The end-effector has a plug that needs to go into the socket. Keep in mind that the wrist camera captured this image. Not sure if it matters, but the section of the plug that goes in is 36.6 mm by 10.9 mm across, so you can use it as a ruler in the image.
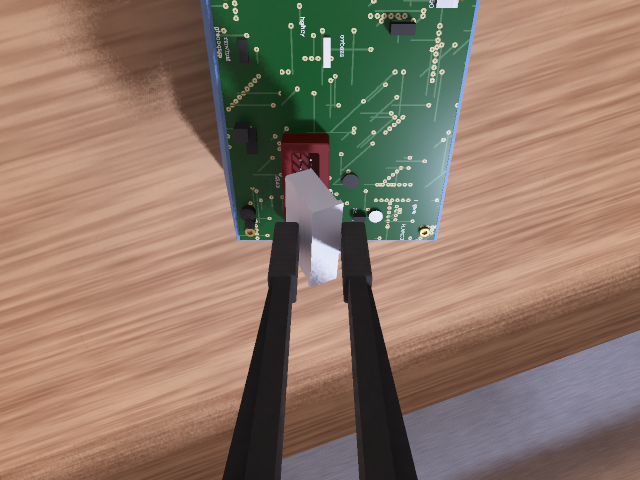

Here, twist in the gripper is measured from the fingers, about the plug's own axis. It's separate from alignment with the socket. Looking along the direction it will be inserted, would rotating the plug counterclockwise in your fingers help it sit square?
Yes
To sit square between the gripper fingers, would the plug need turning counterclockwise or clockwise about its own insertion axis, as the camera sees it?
Counterclockwise
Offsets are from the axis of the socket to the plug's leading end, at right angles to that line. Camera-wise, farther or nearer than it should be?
Nearer
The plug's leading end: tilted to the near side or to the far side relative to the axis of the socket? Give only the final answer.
Near side
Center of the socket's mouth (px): (306, 192)
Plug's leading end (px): (298, 210)
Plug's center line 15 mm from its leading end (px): (315, 234)
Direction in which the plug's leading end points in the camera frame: [-0.46, -0.64, 0.62]
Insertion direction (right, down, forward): [0.00, -0.59, 0.81]
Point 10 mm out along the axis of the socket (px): (305, 205)
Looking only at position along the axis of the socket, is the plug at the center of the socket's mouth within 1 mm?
No
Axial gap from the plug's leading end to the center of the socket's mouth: 21 mm
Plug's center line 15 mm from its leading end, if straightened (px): (296, 232)
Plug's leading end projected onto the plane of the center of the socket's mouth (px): (300, 183)
